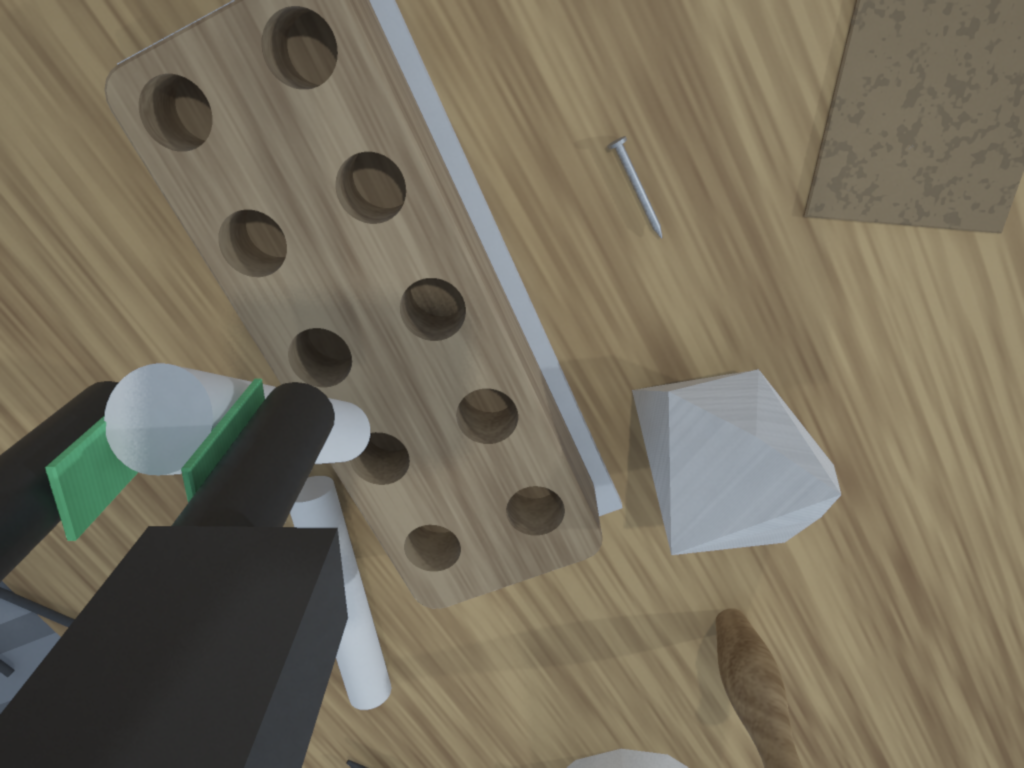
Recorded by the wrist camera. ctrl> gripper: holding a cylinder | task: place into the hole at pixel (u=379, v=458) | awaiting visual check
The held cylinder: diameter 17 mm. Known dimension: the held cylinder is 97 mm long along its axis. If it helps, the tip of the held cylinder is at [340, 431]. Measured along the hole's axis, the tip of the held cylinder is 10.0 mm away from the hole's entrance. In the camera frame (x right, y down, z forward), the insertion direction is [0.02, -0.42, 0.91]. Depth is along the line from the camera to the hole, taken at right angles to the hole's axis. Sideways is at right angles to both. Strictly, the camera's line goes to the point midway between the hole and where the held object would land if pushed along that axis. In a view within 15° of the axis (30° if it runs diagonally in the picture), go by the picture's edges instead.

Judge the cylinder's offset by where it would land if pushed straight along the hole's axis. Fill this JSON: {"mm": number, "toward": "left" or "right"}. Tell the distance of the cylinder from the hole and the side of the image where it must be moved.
{"mm": 13.4, "toward": "right"}
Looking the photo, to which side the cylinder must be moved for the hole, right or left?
Right
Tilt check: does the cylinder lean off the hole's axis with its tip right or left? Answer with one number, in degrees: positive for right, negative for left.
14
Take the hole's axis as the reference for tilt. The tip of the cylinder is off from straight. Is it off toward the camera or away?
away
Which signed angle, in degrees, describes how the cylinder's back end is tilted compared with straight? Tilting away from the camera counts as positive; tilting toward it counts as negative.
-26°
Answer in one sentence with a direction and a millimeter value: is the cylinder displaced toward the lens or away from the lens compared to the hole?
It is displaced 9.9 mm toward the lens.
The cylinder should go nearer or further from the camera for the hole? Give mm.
Further, 9.9 mm.
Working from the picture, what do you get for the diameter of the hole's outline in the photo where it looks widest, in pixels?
61 px
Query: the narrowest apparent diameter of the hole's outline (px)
52 px
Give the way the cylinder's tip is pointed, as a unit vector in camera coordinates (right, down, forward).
[0.06, 0.08, 1.00]
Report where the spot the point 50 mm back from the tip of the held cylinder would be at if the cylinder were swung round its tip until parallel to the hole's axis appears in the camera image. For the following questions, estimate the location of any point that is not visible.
[289, 537]
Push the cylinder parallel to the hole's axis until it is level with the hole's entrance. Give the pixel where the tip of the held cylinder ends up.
[348, 415]
